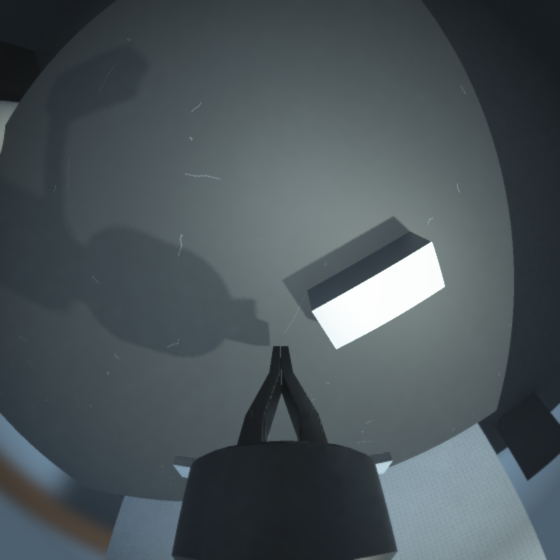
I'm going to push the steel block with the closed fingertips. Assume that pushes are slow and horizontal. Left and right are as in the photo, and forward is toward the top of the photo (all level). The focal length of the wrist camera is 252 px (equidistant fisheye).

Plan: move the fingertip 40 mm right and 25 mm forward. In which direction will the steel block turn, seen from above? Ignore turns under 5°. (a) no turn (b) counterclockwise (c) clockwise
a
